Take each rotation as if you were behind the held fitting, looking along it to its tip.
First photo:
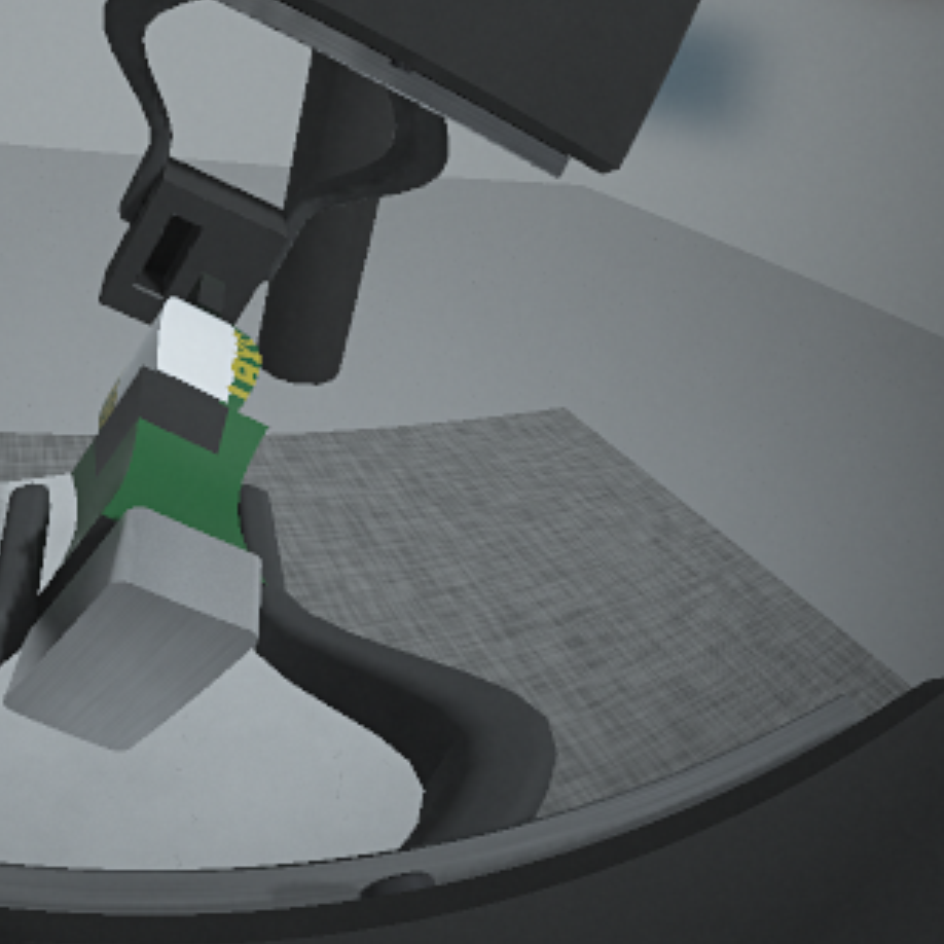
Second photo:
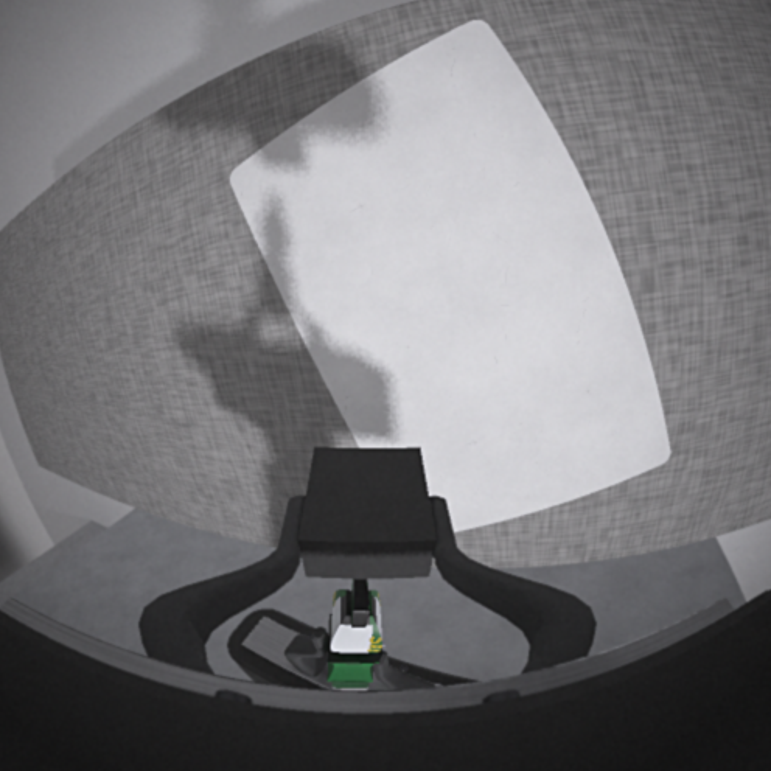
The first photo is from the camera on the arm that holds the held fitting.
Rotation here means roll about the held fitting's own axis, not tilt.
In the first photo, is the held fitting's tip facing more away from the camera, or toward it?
Away
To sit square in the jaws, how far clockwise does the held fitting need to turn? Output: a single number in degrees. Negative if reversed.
-27
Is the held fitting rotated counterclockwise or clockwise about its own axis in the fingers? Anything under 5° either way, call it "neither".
Clockwise
